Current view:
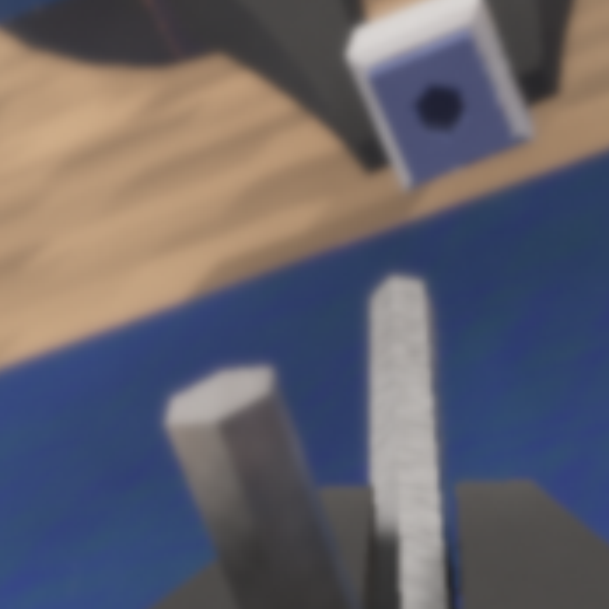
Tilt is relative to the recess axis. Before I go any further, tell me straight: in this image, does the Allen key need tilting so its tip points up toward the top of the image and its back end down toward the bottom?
No
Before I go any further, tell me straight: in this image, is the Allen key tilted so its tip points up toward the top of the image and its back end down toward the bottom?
Yes
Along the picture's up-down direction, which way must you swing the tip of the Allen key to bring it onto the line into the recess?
Downward
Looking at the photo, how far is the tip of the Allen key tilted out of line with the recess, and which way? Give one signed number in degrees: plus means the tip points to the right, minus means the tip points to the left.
-2.3°
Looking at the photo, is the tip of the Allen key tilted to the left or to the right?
To the left.
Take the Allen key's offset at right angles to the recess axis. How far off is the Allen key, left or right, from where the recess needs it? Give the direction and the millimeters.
2 mm left
